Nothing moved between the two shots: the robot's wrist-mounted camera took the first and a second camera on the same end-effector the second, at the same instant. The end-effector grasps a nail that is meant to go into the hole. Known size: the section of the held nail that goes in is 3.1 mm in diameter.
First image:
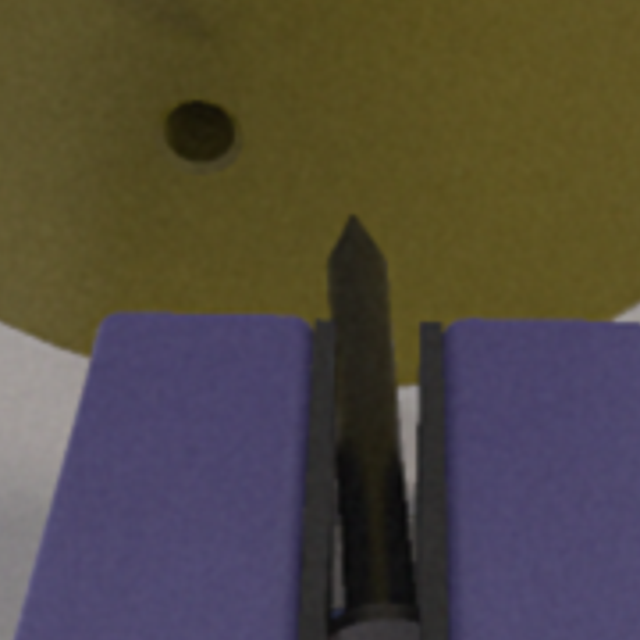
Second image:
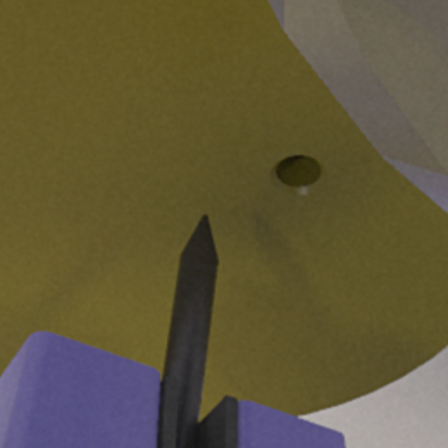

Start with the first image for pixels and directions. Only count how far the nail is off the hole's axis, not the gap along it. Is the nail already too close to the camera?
Yes
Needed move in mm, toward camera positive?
-1.2 mm
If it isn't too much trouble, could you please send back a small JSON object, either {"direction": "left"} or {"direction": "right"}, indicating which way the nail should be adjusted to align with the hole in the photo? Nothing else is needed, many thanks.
{"direction": "left"}
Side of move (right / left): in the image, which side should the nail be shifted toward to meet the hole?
Left
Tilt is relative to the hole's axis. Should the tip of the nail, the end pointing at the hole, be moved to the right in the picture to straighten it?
Yes
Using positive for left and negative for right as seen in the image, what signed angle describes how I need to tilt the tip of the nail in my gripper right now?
-3°
